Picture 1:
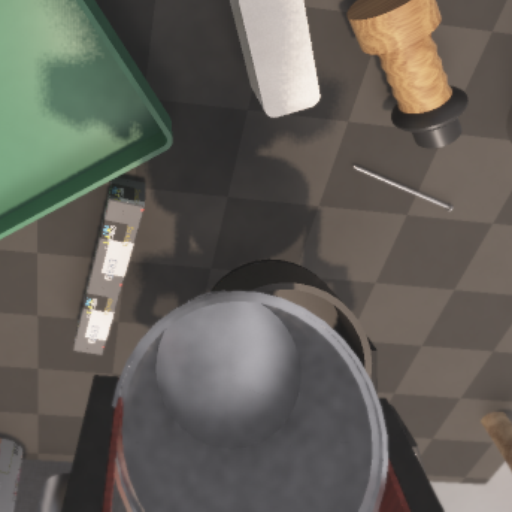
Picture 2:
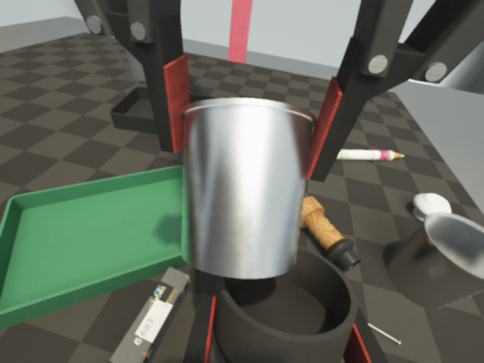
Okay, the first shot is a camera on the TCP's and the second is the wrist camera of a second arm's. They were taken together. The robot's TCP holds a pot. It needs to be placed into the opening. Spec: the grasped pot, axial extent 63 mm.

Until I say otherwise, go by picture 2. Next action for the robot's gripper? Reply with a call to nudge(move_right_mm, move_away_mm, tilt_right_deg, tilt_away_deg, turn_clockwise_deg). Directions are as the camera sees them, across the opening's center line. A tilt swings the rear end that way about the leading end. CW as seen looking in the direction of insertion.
nudge(23.0, 0.3, 4, -16, 0)
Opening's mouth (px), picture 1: (286, 365)
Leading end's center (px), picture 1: (227, 367)
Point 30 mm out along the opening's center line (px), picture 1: (309, 416)
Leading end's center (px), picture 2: (238, 253)
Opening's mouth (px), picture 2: (284, 277)
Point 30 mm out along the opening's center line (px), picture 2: (295, 220)
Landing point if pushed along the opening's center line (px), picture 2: (236, 267)
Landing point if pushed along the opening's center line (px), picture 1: (225, 356)
